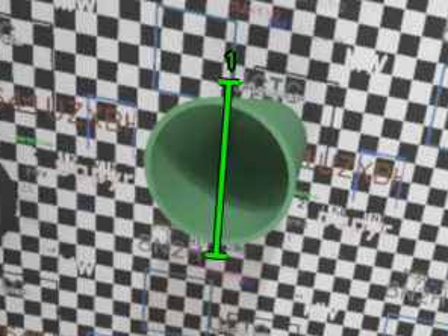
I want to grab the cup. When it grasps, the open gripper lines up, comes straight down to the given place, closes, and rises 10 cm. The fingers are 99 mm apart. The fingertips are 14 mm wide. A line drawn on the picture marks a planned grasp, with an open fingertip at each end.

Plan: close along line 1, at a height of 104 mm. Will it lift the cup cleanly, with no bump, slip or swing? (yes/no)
yes
